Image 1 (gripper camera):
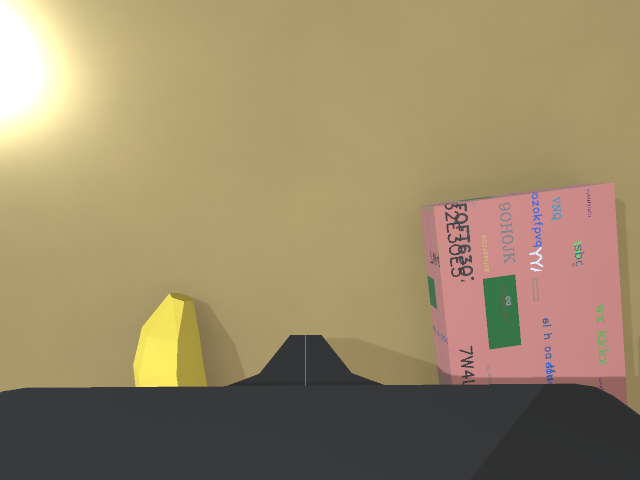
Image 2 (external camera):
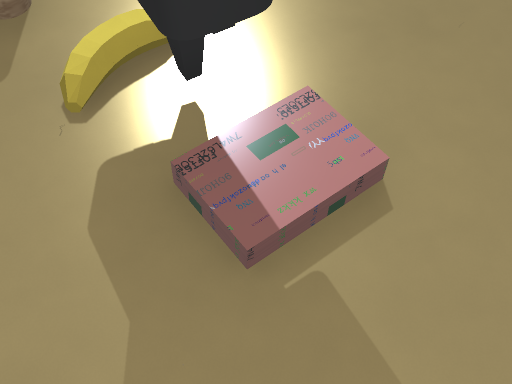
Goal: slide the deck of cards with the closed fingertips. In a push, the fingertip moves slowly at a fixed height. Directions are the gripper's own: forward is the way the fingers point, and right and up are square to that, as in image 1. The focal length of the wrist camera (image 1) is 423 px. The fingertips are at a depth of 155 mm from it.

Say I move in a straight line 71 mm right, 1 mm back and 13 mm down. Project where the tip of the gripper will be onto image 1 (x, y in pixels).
[495, 378]

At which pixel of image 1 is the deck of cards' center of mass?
[521, 312]

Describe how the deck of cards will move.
It slides, and turns counterclockwise by about 20° (seen from above).
